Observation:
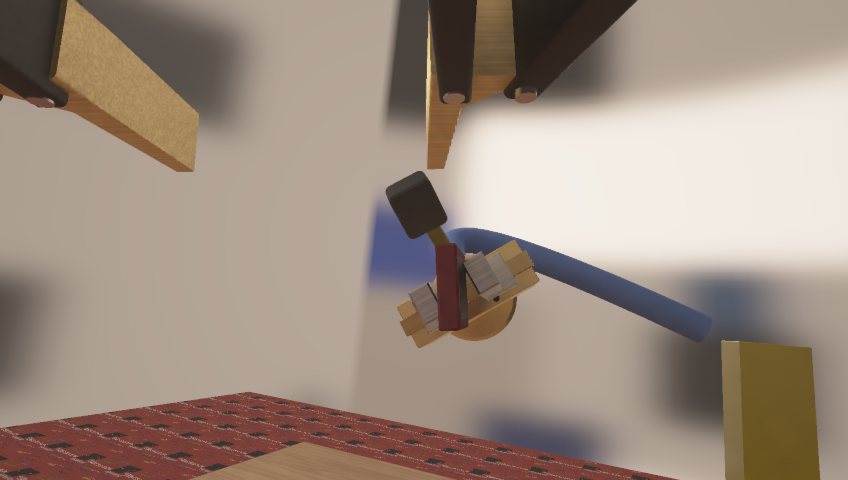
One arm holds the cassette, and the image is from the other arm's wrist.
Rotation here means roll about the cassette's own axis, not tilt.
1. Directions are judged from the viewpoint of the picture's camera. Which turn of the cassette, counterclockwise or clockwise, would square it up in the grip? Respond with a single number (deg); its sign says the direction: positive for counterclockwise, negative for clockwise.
26
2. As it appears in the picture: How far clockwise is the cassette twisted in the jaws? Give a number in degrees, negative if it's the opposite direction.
26
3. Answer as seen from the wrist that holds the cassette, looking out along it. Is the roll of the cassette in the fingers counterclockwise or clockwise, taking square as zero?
counterclockwise
